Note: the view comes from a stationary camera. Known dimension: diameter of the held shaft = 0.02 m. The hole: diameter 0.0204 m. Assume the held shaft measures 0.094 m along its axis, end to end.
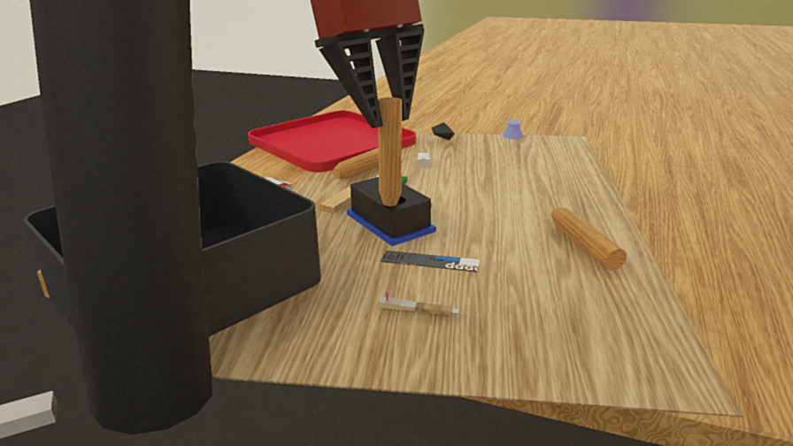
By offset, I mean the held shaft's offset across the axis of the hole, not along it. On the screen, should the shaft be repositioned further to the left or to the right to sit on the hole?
It should be repositioned further to the right.
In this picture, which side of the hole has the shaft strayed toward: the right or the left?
It has strayed toward the left.
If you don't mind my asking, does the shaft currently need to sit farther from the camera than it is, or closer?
farther
